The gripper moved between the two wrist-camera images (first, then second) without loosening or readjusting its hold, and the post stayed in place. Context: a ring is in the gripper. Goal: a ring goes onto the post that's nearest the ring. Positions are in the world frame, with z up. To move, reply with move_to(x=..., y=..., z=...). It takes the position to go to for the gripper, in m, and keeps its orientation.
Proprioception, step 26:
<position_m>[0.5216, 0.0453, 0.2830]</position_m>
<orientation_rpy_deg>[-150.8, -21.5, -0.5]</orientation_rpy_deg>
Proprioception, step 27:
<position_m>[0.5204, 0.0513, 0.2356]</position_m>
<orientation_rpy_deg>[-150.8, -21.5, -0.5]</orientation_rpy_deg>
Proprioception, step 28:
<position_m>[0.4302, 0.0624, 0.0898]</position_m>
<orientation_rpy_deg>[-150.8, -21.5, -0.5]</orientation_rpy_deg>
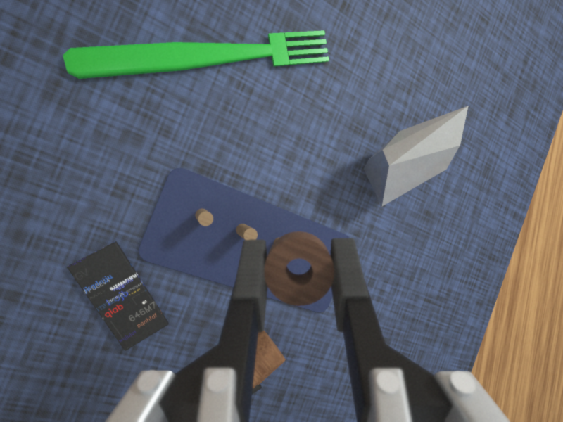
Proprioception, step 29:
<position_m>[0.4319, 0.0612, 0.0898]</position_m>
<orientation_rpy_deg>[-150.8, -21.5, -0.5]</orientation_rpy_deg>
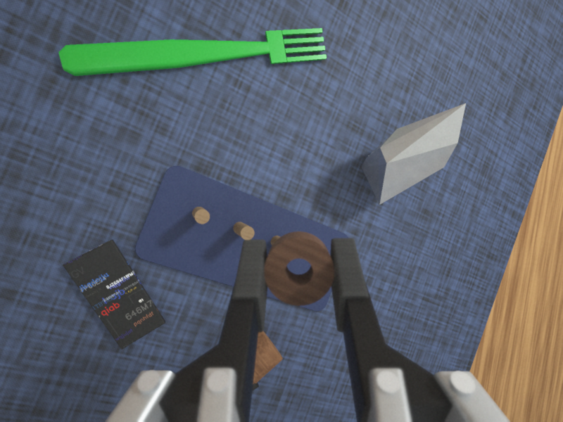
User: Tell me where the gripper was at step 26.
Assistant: [0.5216, 0.0453, 0.2830]

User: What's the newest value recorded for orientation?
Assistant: [-150.8, -21.5, -0.5]

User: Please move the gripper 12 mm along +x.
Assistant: move_to(x=0.4439, y=0.0612, z=0.0898)
